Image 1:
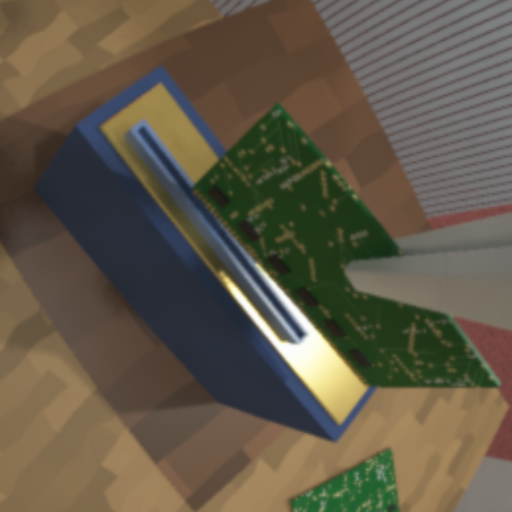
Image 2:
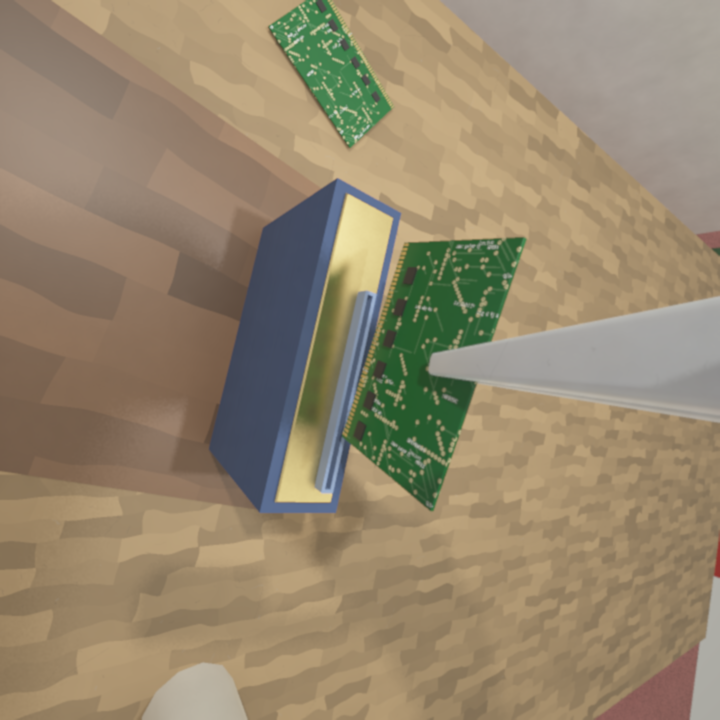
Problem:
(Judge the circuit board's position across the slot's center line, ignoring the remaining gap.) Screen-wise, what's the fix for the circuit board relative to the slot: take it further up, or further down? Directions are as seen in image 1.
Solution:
Take it further up on the screen.

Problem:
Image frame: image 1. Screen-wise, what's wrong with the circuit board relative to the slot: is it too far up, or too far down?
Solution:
It's too far down on the screen.

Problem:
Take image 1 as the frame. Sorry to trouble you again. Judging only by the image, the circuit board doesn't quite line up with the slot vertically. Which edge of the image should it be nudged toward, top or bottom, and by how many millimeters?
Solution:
Top, 20.3 mm

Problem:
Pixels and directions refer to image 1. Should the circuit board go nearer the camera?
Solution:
Yes

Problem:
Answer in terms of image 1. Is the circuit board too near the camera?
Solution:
No

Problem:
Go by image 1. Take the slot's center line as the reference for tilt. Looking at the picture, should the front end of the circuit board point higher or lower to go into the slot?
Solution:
higher

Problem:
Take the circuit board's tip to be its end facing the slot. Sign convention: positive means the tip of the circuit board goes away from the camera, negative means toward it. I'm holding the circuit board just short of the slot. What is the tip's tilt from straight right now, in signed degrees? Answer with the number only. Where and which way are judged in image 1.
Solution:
6

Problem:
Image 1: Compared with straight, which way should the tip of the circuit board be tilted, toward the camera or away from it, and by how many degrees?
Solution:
Toward the camera, 6°

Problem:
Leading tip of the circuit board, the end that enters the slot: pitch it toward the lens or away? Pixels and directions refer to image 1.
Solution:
Toward the lens
